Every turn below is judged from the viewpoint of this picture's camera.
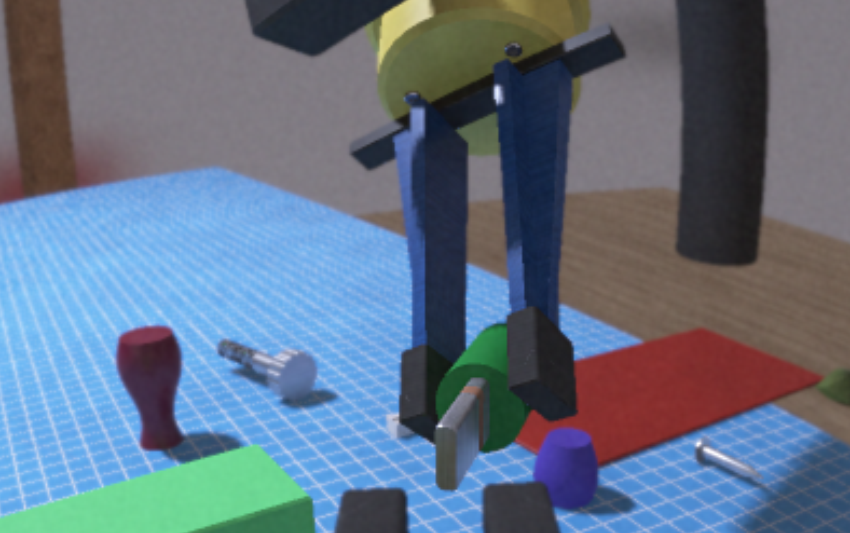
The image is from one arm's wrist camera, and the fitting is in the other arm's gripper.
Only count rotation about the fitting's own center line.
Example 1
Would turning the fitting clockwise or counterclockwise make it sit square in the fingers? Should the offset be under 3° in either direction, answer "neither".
counterclockwise
